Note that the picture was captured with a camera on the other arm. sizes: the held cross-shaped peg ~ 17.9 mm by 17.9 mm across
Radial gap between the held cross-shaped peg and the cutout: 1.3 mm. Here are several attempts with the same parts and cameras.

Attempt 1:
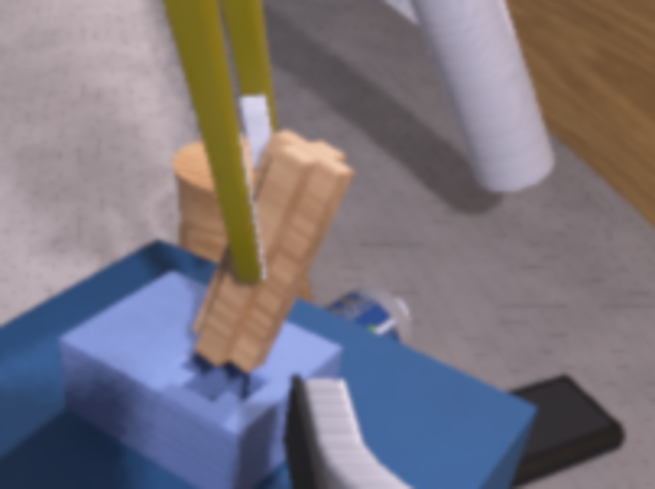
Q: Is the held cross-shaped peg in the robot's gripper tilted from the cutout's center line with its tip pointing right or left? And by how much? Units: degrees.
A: Left, 17 degrees
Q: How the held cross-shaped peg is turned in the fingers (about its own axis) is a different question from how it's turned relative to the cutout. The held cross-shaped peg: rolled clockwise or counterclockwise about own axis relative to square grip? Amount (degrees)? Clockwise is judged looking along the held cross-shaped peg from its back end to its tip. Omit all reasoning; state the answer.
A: Clockwise, 24 degrees
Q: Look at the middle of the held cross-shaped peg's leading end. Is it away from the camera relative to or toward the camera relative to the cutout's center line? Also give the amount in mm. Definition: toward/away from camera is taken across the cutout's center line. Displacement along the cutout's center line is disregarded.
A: 0 mm
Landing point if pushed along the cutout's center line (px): [226, 370]
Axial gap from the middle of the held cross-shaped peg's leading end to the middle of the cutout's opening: 7 mm

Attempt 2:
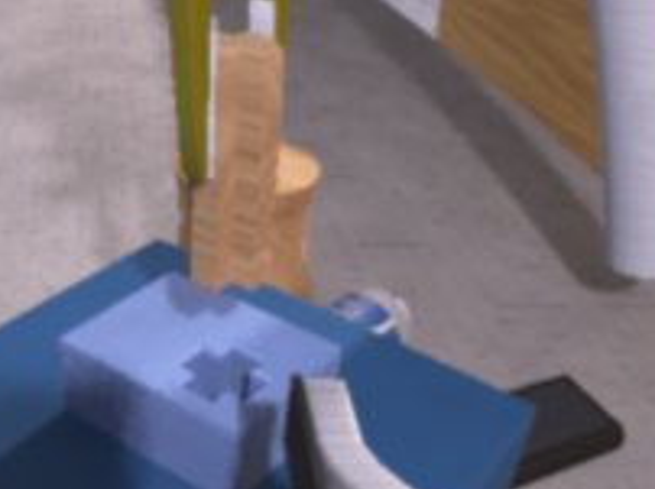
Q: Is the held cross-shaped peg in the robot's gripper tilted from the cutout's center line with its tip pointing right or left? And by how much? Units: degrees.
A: 0 degrees
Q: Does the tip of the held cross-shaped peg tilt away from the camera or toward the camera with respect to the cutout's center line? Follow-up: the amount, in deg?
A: 0 degrees
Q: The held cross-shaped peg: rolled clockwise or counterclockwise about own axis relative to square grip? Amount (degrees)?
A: 0 degrees
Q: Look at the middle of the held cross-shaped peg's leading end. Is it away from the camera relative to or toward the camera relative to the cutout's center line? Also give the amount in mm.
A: 0 mm
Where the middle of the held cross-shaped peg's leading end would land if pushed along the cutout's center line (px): [223, 370]
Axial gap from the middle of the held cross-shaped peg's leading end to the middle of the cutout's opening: 28 mm

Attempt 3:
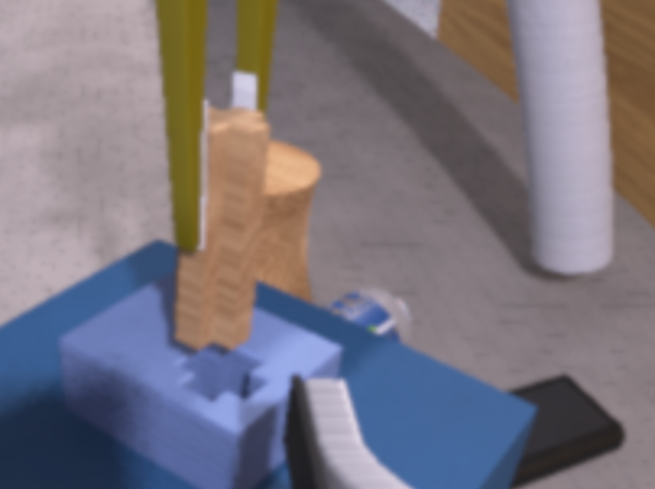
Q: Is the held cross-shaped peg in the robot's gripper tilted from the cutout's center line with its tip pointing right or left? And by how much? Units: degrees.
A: Left, 2 degrees
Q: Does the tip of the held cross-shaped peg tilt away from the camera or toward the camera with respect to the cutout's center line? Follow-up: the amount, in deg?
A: Toward, 2 degrees
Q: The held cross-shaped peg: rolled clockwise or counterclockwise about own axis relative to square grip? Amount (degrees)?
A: Clockwise, 8 degrees
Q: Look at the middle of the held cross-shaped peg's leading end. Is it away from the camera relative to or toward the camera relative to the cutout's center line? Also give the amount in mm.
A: Away, 3 mm
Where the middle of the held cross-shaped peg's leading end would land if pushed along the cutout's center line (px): [209, 363]
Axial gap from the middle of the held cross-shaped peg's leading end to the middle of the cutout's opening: 10 mm

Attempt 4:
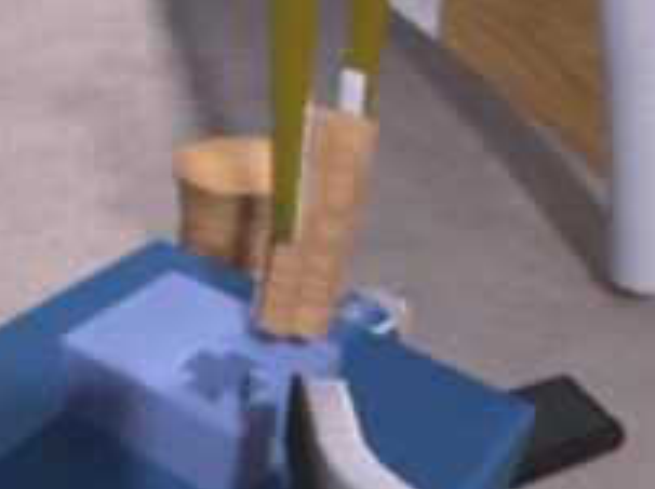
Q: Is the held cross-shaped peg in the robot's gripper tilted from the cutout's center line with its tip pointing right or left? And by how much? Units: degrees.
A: Left, 8 degrees
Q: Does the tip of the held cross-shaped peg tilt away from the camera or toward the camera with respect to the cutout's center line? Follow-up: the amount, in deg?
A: Toward, 12 degrees
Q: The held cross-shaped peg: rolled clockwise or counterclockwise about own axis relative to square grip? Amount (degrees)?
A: 0 degrees
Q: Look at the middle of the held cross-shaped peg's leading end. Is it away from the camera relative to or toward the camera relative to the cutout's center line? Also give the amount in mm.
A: Away, 9 mm
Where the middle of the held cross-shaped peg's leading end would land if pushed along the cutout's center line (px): [285, 354]
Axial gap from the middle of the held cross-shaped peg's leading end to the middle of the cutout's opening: 9 mm
